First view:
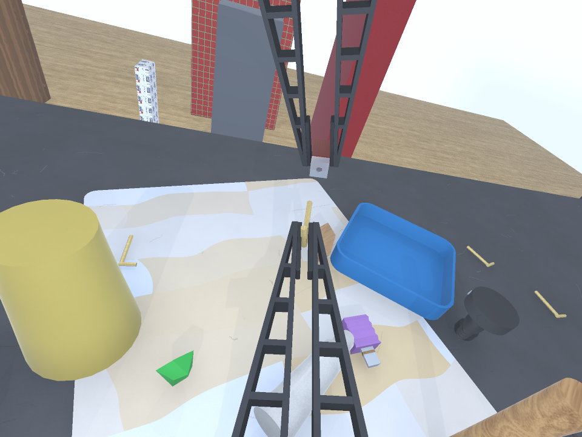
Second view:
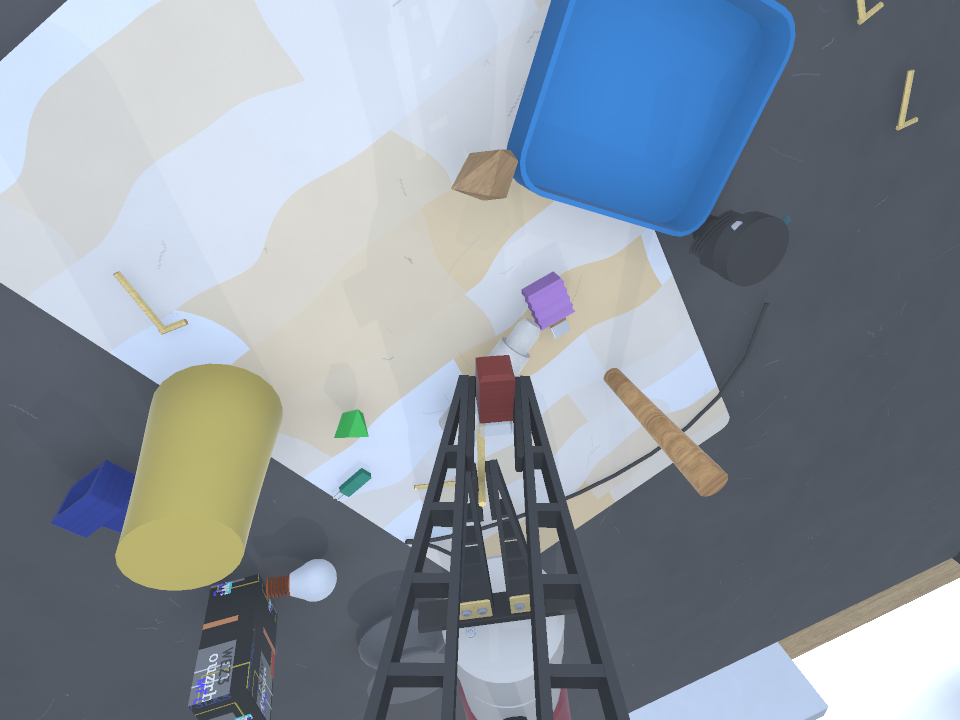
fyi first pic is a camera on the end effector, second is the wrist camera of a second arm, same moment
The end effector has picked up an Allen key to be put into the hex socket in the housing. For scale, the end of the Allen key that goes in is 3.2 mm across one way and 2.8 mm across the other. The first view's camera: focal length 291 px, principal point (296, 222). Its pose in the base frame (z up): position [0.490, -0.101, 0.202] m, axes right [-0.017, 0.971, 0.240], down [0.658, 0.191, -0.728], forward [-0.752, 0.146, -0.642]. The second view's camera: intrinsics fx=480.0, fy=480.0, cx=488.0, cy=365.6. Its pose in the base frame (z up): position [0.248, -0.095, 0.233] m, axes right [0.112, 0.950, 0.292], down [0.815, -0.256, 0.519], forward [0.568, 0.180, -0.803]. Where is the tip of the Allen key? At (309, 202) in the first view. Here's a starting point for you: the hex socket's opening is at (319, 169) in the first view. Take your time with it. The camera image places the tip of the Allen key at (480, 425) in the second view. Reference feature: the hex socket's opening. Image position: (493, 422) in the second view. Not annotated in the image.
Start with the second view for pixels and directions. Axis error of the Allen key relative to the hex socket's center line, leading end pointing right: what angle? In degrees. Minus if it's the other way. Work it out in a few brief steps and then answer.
Leading end at (480, 425)
30 mm back along its center line: (481, 480)
If it were straight, that would be at (480, 476)
The difference has a component of 0.6 px right
At about 2.55 px/mm, that's 0.6 / 2.55 = 0.2 mm
Its back end leans asin(0.2 / 30) = 0° that way
Answer: 0
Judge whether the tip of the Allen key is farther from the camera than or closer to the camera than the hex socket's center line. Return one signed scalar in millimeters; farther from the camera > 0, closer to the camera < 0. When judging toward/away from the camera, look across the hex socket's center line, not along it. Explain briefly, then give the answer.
The second view: leading end at (480, 425), hex socket at (493, 422)
The first view: leading end at (309, 202), hex socket at (319, 169)
Let g be the gap along the axis, d the offset away from the second view's camera, and s the offset to the right in the second view
s ≈ -4.3 mm
In the second view it looks 1.2 mm out along the axis: 0.67 g - 0.74 d - 0.02 s = 1.2
In the first view it looks 18.2 mm out along the axis: 0.61 g + 0.79 d - 0.09 s = 18.2
Solving: g = 14.3 mm, d = 11.5 mm
Answer: 11.5
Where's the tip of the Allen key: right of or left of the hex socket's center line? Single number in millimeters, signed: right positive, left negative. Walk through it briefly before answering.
Leading end at (480, 425), hex socket at (493, 422)
Gap along the axis ≈ 14.3 mm
Pushed straight in, it lands at (480, 396)
Its miss has a component of 13.4 px left
Scale that way ≈ 3.1 px/mm
Offset = 13.4 / 3.1 = 4.3 mm
Answer: -4.3
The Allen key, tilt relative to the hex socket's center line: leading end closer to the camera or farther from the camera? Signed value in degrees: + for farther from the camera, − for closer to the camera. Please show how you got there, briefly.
Leading end at (480, 425)
30 mm back along its center line: (481, 480)
If it were straight, that would be at (480, 476)
The difference has a component of 3.9 px closer to the camera
At about 2.14 px/mm, that's 3.9 / 2.14 = 1.8 mm
Its back end leans asin(1.8 / 30) = 3° that way, so its leading end points farther from the camera
Answer: 3
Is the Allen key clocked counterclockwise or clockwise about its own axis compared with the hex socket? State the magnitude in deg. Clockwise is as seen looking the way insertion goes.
Can't tell exactly from this view: probably between 7° clockwise and 24° counterclockwise. A closer look or another angle would help.
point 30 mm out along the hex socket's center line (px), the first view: (314, 207)
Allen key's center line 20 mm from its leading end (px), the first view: (306, 227)
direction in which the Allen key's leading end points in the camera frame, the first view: [0.13, -0.69, 0.71]
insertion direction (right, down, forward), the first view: [0.13, -0.74, 0.66]
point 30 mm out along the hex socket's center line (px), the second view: (492, 479)
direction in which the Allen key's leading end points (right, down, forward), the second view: [0.00, -0.79, -0.61]
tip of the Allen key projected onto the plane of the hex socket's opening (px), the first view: (312, 185)
